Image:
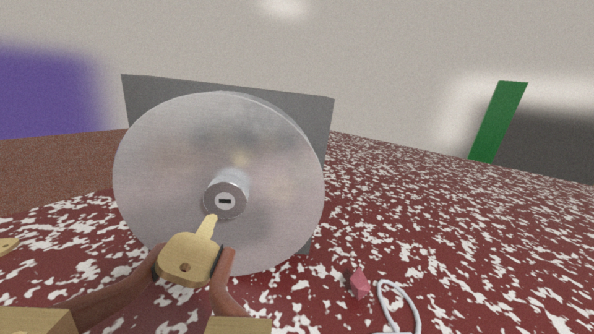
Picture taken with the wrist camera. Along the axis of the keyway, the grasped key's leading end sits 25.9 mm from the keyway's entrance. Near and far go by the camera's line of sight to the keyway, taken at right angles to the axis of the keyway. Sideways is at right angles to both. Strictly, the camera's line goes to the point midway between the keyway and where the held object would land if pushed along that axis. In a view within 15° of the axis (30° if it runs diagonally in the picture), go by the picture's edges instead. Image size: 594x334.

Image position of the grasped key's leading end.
(214, 216)
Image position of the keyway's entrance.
(224, 201)
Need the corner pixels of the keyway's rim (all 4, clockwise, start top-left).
(218, 198), (231, 199), (231, 203), (218, 203)
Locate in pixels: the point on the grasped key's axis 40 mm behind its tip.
(178, 279)
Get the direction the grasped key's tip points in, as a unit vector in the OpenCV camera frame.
[-0.03, -0.36, 0.93]
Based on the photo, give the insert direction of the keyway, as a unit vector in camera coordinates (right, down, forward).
[-0.08, -0.36, 0.93]
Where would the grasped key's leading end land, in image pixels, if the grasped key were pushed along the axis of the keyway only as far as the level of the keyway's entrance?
(225, 193)
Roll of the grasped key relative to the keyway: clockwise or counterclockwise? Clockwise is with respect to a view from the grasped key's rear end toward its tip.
Clockwise
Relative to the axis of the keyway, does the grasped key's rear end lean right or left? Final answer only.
Left
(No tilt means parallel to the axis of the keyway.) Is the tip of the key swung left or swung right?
It's swung right.
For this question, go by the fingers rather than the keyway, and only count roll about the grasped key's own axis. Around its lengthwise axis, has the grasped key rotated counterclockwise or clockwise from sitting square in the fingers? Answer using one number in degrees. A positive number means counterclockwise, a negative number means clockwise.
-22
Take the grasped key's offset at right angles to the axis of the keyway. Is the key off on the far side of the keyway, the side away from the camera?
No
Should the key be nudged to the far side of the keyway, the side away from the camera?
Yes
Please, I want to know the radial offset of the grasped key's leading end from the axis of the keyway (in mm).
5.6 mm
